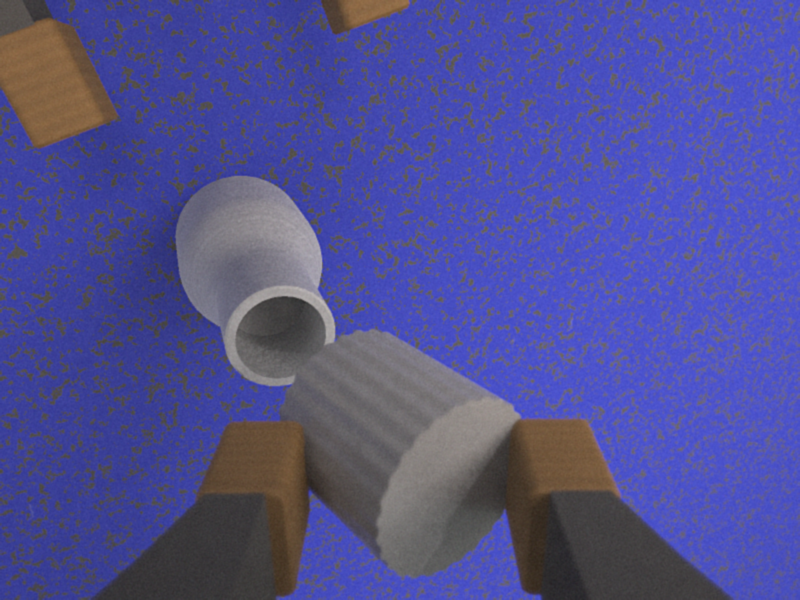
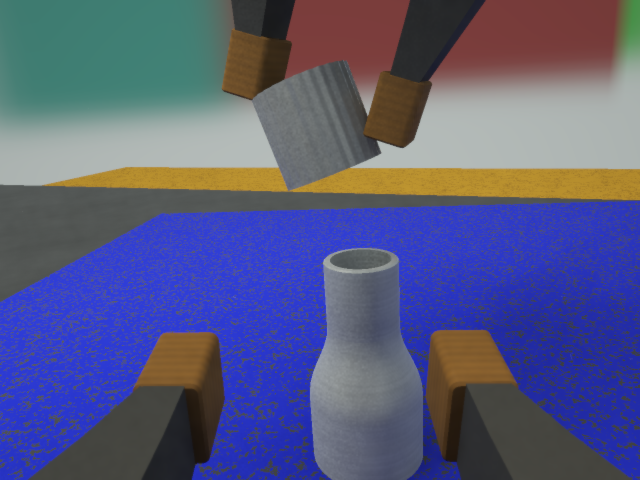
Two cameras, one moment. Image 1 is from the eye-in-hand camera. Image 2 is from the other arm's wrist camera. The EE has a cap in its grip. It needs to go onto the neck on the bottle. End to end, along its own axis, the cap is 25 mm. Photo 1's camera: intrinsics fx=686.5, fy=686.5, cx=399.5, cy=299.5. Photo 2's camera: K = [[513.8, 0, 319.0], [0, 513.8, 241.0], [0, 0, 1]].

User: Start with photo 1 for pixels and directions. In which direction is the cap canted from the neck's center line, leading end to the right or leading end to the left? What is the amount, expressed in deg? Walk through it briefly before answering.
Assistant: Leading end at (351, 408)
20 mm back along its center line: (434, 471)
If it were straight, that would be at (390, 486)
The difference has a component of 47.2 px to the right
At about 7.47 px/mm, that's 47.2 / 7.47 = 6.3 mm
Its rear end leans asin(6.3 / 20) = 18° that way, so its leading end points to the left
=> 18 degrees left
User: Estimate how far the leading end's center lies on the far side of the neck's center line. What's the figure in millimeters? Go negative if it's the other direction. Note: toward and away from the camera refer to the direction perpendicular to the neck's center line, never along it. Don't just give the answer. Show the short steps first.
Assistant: Photo 1: leading end at (351, 408), neck at (281, 338)
Photo 2: leading end at (334, 171), neck at (360, 258)
Let g be the gap along the axis, d the offset away from photo 1's camera, and s the offset to the right in photo 1
s ≈ 5.8 mm
In photo 1 it looks 14.2 mm out along the axis: 0.46 g + 0.89 d - 0.04 s = 14.2
In photo 2 it looks 23.2 mm out along the axis: 0.95 g + 0.32 d - 0.02 s = 23.2
Solving: g = 23.1 mm, d = 4.3 mm
=> +4.3
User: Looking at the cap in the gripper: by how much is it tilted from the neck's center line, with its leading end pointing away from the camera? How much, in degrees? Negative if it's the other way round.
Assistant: -7
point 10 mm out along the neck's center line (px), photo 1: (291, 363)
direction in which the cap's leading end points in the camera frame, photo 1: [-0.62, -0.32, 0.72]
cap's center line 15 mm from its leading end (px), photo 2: (313, 117)
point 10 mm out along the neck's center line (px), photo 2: (359, 222)
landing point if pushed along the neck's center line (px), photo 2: (338, 254)
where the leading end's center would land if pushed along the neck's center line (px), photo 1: (319, 344)
